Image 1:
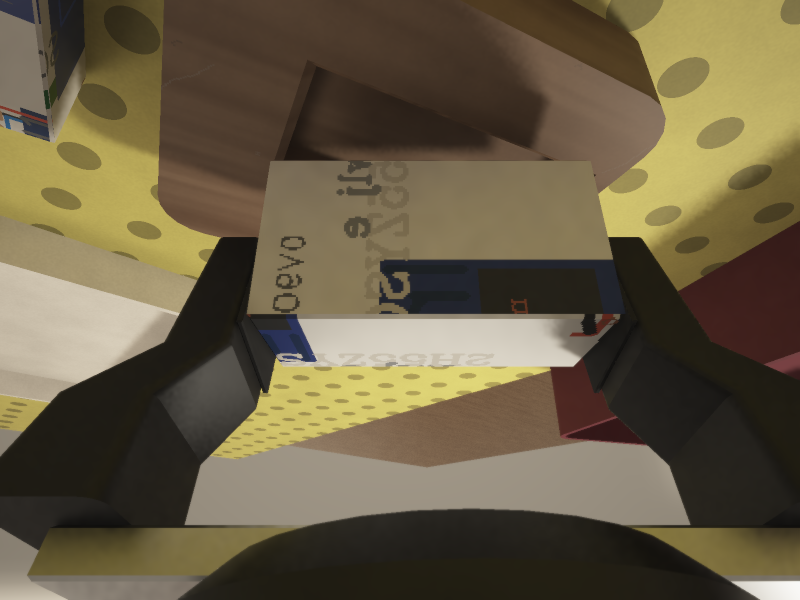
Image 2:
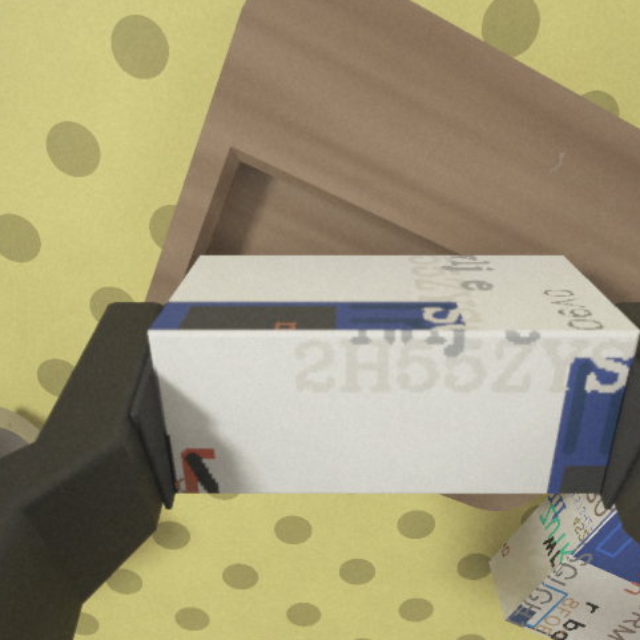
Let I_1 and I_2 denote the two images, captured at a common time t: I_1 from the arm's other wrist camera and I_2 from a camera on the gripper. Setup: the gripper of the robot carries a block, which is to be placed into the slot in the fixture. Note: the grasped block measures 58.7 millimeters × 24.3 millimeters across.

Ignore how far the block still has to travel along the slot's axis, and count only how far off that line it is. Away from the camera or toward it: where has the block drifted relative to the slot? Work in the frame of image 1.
Toward it
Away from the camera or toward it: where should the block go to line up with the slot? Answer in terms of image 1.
Away from it
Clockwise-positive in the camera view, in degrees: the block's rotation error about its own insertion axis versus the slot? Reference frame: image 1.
-25°
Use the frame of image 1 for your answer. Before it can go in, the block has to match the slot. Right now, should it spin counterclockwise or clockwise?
clockwise
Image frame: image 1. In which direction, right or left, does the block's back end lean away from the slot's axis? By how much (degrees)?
0 deg
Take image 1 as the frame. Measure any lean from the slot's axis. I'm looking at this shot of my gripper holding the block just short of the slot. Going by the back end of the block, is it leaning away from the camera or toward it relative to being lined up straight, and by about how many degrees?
Away from the camera, 2°
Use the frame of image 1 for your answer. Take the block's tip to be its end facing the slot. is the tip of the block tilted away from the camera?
no
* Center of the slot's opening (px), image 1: (433, 173)
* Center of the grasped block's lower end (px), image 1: (427, 200)
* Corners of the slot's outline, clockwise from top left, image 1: (315, 73), (582, 177), (511, 239), (281, 168)
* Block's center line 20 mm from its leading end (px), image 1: (429, 285)
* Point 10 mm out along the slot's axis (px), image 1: (434, 210)
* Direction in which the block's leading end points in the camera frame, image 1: [0.00, -0.90, 0.44]
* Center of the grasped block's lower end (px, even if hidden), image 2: (379, 323)
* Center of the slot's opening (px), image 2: (368, 301)
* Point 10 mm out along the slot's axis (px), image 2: (370, 324)
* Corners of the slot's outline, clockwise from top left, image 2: (238, 163), (546, 307), (474, 413), (189, 295)
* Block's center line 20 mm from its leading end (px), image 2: (385, 377)
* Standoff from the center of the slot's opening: 8.0 mm
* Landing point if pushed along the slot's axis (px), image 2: (377, 305)
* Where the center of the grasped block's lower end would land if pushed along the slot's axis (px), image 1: (426, 170)
